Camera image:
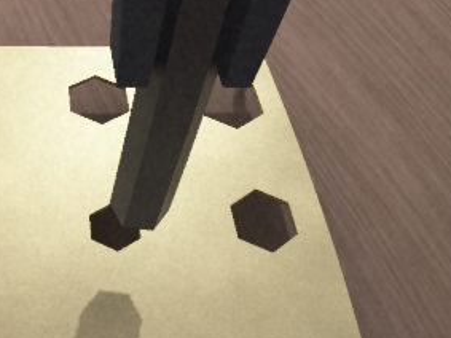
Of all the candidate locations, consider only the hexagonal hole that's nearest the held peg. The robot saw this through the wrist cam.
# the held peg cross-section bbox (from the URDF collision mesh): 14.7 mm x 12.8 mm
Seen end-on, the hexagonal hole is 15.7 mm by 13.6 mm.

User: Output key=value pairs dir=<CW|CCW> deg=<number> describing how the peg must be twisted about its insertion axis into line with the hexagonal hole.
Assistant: dir=CW deg=20

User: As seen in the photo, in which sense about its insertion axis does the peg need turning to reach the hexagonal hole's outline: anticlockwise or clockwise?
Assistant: clockwise

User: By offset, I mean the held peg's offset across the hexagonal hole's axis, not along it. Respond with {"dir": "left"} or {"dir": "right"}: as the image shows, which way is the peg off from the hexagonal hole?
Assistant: {"dir": "right"}

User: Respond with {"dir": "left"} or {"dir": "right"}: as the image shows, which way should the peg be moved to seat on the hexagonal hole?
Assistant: {"dir": "left"}

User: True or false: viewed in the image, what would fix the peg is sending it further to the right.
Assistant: False

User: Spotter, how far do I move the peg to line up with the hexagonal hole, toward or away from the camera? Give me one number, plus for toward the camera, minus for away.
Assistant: -4 mm

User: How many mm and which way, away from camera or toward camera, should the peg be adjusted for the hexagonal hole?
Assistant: 4 mm away from the camera.

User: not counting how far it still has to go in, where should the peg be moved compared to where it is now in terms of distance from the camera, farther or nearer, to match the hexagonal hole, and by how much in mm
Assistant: farther, 4 mm
